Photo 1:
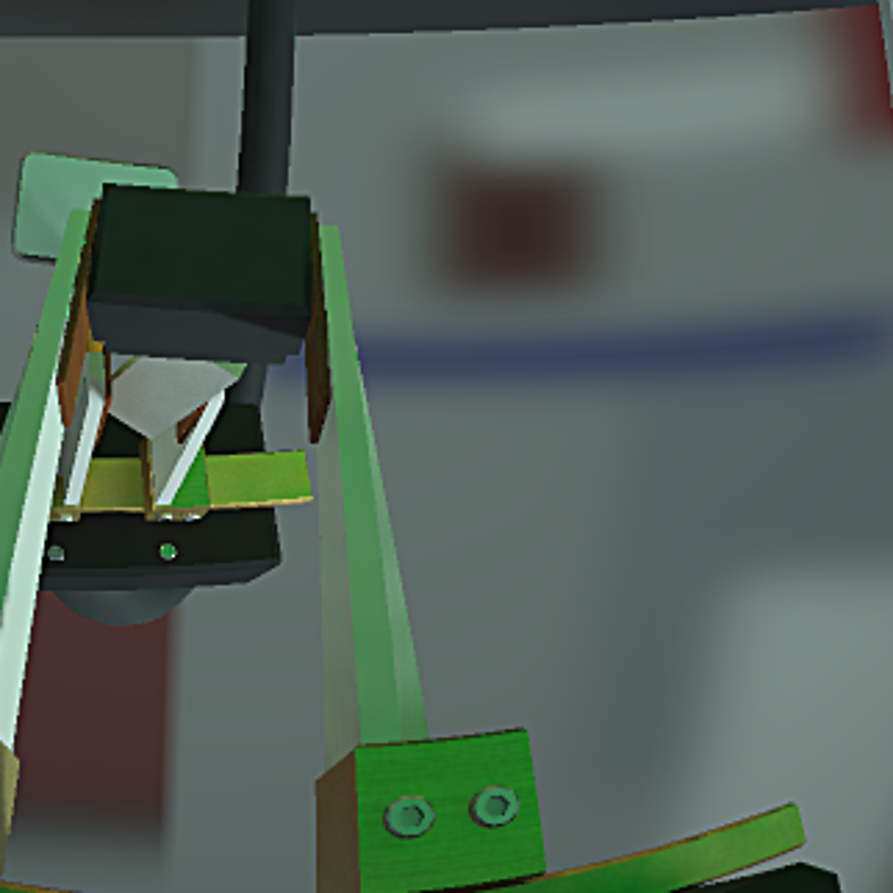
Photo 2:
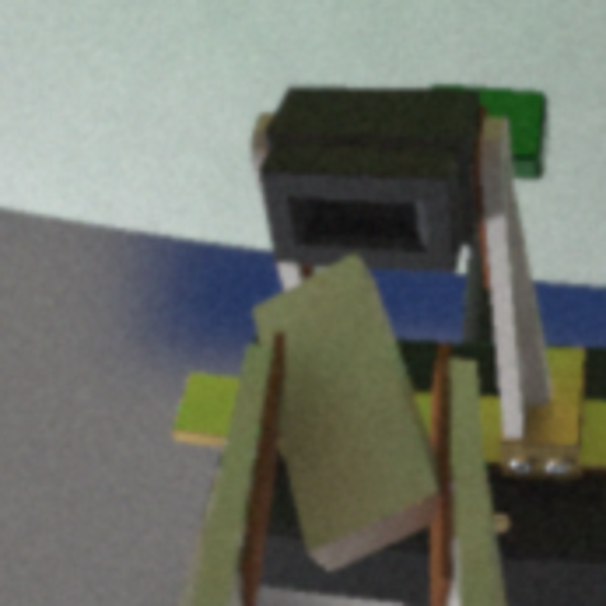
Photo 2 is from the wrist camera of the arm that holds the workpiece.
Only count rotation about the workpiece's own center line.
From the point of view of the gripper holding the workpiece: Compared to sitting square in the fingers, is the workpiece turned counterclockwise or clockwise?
counterclockwise

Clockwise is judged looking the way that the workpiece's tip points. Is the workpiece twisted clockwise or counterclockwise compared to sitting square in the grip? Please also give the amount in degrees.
counterclockwise, 31 degrees
